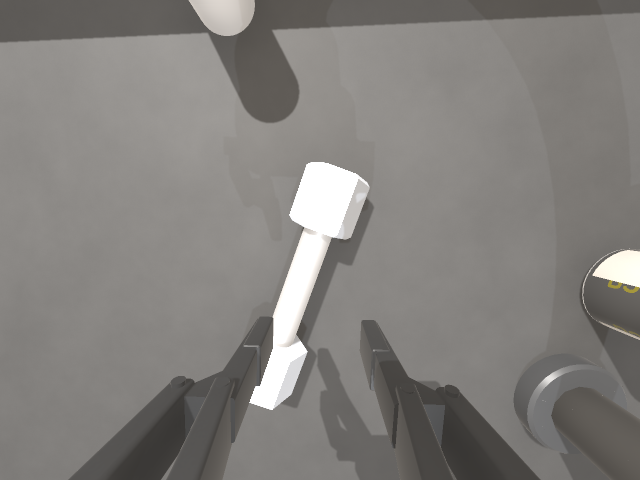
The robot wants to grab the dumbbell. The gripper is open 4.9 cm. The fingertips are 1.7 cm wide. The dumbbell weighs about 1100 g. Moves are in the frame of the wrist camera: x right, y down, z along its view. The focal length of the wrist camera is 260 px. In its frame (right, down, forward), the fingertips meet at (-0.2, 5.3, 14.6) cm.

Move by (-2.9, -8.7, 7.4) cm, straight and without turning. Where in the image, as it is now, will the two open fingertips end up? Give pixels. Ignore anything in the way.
(254, 198) and (312, 200)

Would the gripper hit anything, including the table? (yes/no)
yes
